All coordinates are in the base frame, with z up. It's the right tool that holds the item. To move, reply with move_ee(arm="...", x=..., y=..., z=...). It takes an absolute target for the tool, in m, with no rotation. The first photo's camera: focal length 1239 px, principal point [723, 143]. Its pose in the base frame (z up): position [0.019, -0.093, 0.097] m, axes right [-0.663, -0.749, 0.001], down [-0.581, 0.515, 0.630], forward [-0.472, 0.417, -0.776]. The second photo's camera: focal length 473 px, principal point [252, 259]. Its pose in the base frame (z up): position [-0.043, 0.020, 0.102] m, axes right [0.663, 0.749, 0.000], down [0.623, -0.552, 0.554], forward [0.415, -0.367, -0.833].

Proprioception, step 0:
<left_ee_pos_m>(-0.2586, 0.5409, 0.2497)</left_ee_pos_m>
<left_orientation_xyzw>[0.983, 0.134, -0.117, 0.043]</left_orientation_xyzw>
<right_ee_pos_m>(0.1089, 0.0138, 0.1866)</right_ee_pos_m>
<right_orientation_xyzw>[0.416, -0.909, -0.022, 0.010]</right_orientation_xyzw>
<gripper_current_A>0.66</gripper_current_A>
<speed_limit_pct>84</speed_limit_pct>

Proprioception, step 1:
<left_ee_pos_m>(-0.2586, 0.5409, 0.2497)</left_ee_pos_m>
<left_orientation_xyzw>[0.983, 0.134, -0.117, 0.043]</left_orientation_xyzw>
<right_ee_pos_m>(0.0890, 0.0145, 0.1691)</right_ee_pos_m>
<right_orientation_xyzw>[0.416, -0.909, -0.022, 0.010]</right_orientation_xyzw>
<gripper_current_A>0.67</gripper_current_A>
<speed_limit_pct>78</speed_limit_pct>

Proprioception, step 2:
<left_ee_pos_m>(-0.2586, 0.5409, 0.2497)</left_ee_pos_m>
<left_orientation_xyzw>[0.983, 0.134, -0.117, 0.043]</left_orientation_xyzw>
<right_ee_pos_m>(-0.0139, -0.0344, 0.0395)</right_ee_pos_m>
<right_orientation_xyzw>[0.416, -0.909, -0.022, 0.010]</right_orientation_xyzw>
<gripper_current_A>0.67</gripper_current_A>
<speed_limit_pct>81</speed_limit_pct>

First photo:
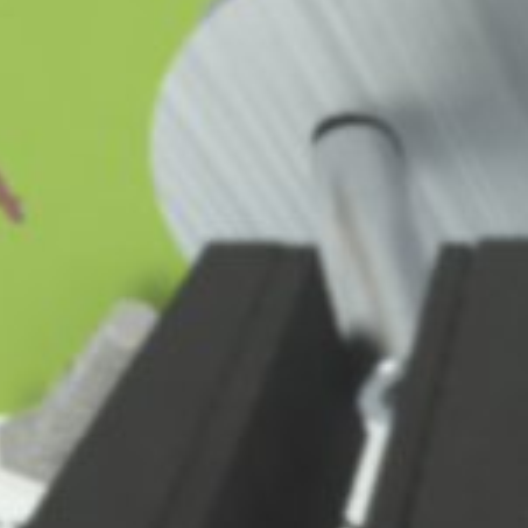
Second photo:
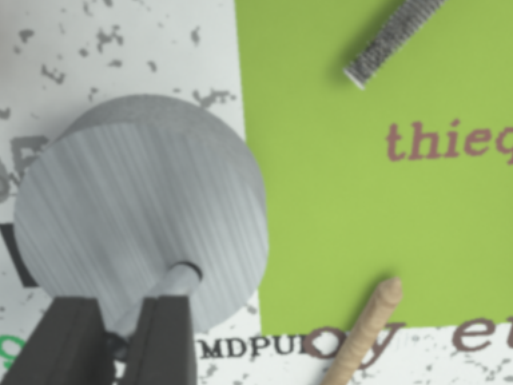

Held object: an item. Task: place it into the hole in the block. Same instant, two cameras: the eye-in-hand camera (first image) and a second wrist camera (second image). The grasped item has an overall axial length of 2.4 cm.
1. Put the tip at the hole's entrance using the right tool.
move_ee(arm="right", x=-0.0139, y=-0.0344, z=0.0381)
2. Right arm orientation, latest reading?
[0.416, -0.909, -0.022, 0.010]
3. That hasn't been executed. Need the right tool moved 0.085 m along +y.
move_ee(arm="right", x=-0.0139, y=0.0506, z=0.0395)
